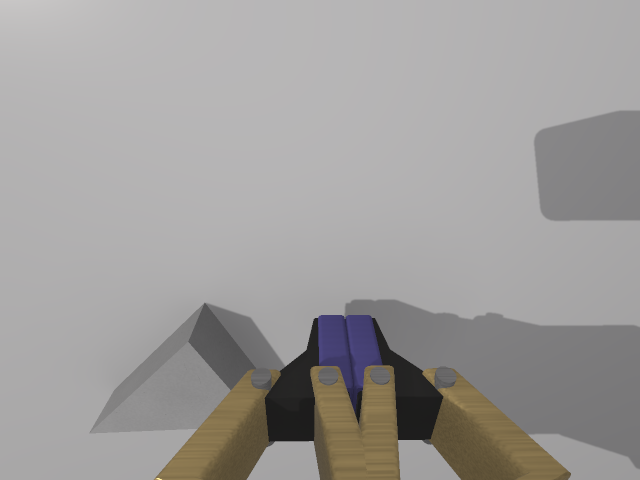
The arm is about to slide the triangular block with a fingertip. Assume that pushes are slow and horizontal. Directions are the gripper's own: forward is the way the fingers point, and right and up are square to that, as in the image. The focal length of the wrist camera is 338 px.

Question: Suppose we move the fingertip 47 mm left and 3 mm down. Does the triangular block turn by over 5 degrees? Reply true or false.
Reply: true

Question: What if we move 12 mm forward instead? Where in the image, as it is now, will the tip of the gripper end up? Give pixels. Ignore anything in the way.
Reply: [340, 311]
